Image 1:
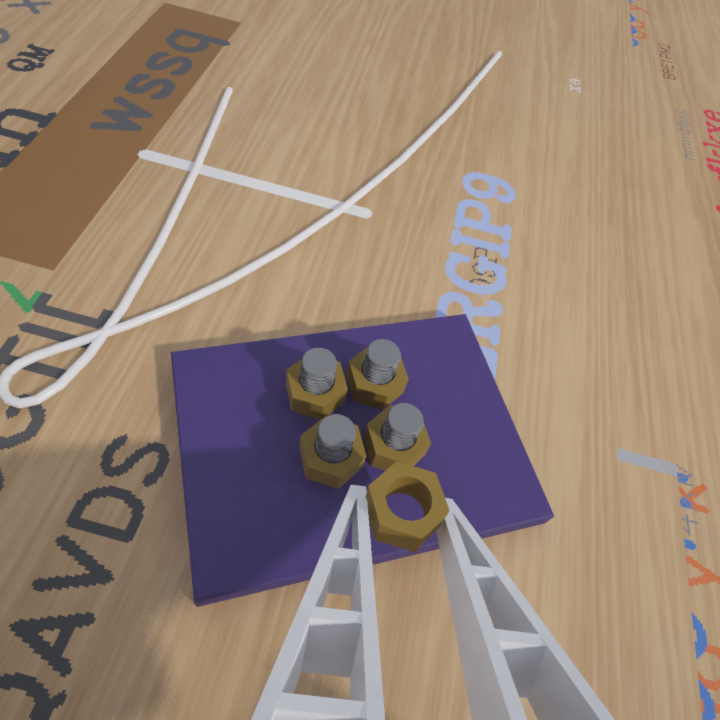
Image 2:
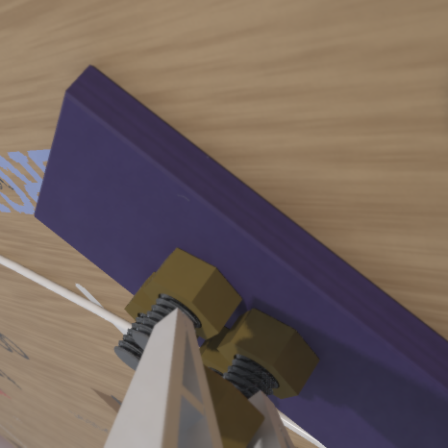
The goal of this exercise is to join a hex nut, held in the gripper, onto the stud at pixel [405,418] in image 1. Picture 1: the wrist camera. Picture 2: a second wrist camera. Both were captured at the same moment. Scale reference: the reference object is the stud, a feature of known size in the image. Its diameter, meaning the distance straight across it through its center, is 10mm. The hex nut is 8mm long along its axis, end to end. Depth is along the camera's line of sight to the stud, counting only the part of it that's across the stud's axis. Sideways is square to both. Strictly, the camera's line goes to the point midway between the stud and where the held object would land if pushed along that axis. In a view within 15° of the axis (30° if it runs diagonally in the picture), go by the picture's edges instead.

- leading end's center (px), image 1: [402, 514]
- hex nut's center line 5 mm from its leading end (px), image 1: [406, 504]
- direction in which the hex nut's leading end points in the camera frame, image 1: [-0.12, 0.63, 0.77]
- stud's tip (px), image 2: [151, 349]
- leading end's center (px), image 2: [218, 384]
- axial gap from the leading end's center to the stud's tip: 3.6 mm
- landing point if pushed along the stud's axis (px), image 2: [230, 365]
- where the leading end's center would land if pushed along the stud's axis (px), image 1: [399, 519]
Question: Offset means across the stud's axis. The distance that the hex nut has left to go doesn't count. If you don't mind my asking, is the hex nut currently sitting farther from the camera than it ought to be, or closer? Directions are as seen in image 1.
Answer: closer
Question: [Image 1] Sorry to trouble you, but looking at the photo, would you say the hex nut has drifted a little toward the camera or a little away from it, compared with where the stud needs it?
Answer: toward
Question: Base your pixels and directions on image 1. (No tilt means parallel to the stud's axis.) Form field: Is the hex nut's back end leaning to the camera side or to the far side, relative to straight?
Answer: The back end leans 5° to the far side.
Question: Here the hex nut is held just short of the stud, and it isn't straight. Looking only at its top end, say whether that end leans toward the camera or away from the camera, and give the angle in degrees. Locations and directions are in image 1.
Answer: Away from the camera, 5°
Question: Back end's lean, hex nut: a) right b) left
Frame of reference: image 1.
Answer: b
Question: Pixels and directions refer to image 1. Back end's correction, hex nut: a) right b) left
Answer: a
